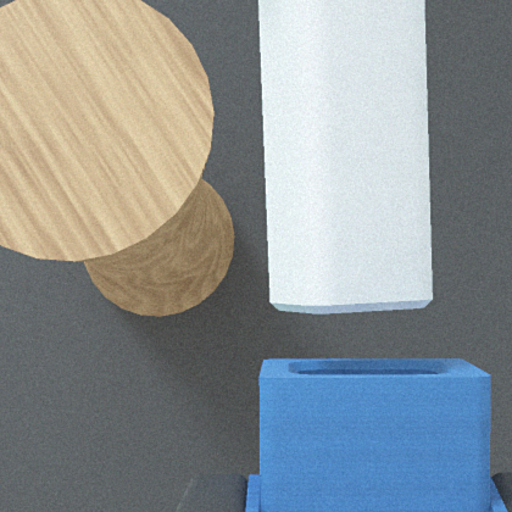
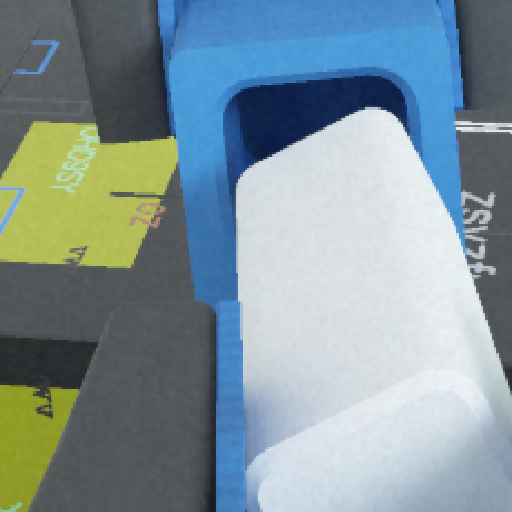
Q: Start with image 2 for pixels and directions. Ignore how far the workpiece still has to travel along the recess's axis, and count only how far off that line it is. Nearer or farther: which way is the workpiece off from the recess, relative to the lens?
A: Farther
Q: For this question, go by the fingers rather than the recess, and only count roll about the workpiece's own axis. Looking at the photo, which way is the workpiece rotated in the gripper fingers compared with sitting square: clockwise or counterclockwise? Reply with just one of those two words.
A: counterclockwise
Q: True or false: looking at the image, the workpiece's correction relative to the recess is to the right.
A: False
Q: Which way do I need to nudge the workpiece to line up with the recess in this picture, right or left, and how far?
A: Left, 2.2 mm
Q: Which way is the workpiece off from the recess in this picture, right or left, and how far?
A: Right, 2.2 mm
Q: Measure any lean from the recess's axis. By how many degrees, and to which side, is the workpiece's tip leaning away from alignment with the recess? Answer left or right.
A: 2 degrees, left
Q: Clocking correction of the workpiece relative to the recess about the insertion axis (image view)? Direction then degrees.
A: CW 22 deg
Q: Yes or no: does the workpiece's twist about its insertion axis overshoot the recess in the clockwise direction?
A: No
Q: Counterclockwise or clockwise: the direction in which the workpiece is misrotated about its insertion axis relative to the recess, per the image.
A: counterclockwise
